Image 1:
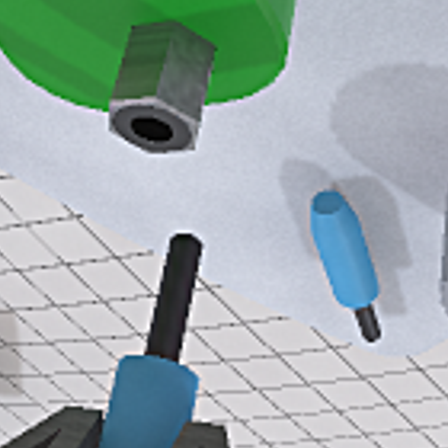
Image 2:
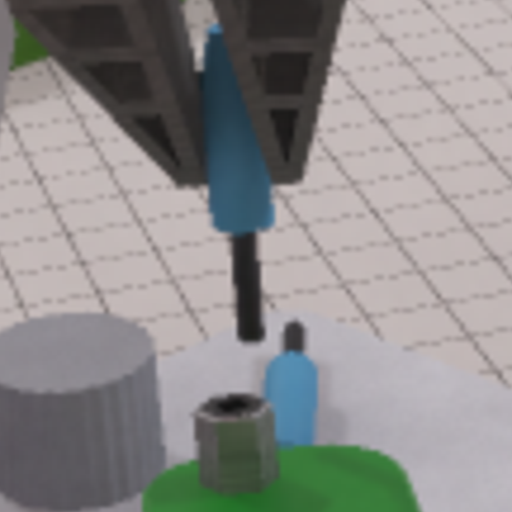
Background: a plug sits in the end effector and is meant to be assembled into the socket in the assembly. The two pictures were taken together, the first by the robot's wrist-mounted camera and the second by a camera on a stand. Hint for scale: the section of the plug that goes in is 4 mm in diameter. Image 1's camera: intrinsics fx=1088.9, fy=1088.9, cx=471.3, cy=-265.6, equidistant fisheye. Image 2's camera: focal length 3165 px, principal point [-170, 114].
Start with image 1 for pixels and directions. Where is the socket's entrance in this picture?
[151, 129]

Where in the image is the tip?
[187, 238]

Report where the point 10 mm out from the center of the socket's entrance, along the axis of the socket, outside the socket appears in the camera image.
[132, 206]

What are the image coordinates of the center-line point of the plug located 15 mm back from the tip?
[163, 348]

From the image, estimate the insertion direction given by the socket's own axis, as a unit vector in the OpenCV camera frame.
[0.01, -0.55, 0.83]

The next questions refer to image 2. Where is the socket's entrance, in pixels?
[232, 405]

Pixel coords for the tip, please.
[251, 341]

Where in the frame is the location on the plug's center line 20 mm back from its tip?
[241, 210]

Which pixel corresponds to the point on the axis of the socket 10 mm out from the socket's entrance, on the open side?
[225, 338]

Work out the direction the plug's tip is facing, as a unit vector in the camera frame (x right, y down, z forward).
[0.10, 0.96, 0.27]

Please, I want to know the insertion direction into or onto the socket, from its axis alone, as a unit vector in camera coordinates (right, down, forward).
[0.12, 0.96, 0.26]

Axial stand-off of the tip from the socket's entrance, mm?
2.2 mm

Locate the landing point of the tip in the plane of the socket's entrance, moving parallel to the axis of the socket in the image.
[252, 355]

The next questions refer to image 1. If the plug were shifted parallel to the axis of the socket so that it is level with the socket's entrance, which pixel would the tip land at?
[190, 223]

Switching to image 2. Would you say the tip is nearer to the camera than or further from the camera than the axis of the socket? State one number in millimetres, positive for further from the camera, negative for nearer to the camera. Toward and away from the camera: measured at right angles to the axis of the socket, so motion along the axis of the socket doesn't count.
19.5

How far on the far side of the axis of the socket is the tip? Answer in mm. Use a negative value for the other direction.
19.5

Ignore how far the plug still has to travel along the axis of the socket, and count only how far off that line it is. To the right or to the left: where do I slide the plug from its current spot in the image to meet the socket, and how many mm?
To the left, 3.5 mm

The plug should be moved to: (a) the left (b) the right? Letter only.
a

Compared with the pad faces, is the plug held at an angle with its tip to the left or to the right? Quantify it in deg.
2° left

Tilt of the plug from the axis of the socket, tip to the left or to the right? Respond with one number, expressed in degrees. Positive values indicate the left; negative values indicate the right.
1
